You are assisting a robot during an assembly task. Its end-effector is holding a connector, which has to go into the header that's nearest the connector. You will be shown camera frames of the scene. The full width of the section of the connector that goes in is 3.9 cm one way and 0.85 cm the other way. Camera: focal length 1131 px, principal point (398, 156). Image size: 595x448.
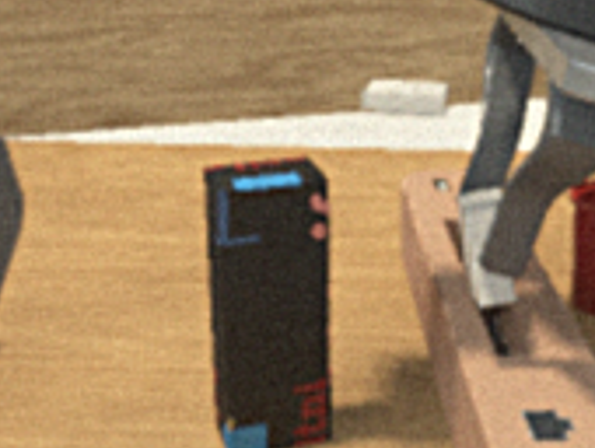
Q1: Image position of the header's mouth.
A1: (498, 318)
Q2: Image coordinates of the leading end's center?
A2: (492, 296)
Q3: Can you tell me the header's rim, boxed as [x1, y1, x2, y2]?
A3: [468, 285, 533, 356]
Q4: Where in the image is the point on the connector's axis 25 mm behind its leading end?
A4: (475, 194)
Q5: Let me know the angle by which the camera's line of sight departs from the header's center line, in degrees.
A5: 64°
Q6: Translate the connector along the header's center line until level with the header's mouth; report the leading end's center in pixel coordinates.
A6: (490, 333)
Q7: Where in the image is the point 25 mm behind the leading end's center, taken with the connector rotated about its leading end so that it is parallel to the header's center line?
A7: (495, 199)
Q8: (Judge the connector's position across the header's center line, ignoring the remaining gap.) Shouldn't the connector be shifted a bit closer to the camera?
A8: No
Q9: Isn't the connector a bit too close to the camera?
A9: Yes
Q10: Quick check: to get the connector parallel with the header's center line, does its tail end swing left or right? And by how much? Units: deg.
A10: right, 12°
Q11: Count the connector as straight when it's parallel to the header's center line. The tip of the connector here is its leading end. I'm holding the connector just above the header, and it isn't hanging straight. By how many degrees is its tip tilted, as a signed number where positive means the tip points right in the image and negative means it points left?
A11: 12°
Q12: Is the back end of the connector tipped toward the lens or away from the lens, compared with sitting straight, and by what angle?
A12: Away from the lens, 19°
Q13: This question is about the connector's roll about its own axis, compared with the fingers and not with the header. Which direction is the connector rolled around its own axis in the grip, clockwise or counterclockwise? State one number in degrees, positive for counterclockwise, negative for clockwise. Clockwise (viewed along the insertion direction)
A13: 0
